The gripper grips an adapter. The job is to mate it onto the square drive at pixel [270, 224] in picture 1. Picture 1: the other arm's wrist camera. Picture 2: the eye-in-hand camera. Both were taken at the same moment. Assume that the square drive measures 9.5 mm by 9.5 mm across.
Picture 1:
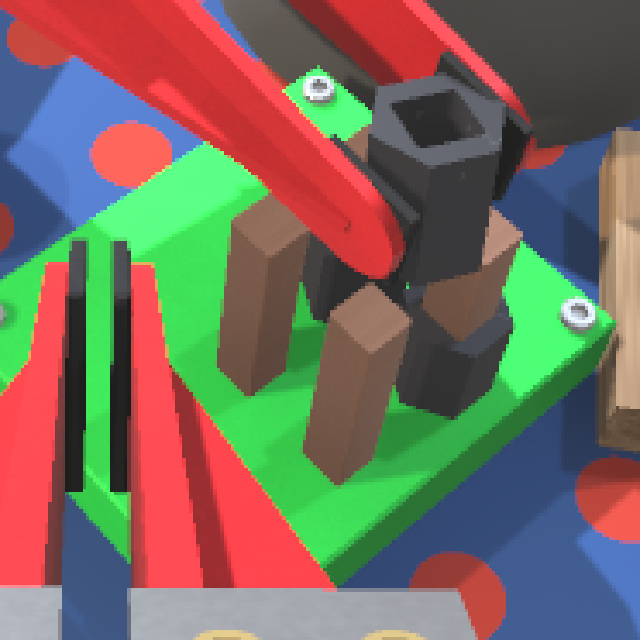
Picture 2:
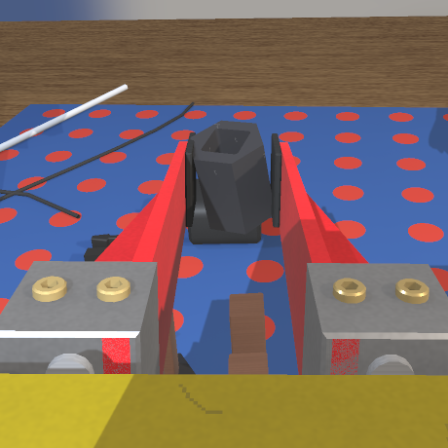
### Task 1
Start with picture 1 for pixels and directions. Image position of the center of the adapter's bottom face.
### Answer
(421, 239)
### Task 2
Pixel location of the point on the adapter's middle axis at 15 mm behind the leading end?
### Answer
(431, 161)
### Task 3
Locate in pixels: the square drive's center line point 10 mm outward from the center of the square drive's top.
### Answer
(275, 187)
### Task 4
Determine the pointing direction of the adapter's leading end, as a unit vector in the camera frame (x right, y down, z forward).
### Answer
[0.01, 0.75, 0.66]
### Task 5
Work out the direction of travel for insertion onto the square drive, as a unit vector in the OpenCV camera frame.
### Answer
[-0.02, 0.60, 0.80]
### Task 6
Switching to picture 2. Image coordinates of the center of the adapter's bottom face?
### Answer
(240, 210)
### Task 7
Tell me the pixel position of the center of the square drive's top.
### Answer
(248, 367)
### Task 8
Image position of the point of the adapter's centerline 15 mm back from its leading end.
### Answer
(230, 165)
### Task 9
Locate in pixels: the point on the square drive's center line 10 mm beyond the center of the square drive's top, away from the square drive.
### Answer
(246, 333)
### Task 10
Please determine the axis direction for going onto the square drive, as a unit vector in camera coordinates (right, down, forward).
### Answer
[0.05, 0.93, 0.36]
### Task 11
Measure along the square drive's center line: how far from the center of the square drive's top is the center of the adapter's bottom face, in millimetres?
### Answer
27 mm
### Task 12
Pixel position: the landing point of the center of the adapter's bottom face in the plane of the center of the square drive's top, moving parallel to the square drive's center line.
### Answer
(244, 293)
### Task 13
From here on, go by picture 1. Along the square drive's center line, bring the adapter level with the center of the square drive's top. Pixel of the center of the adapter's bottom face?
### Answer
(394, 337)
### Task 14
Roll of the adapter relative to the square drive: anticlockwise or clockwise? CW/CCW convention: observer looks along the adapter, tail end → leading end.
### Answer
clockwise
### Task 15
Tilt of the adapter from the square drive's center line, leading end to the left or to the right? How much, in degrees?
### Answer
4° right
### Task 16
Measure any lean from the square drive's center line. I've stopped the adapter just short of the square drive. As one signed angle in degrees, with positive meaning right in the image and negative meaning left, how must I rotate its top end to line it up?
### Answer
4°
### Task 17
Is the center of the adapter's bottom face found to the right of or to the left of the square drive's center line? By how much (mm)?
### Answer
23 mm right
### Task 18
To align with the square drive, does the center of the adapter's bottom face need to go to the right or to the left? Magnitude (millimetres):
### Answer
23 mm left
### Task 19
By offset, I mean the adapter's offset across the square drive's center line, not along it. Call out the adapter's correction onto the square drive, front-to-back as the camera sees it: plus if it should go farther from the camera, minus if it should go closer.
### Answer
+16 mm
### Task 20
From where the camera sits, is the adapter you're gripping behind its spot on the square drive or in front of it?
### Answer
In front
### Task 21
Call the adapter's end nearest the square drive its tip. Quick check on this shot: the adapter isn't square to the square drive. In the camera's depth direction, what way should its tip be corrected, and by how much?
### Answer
Away from the camera, 11°
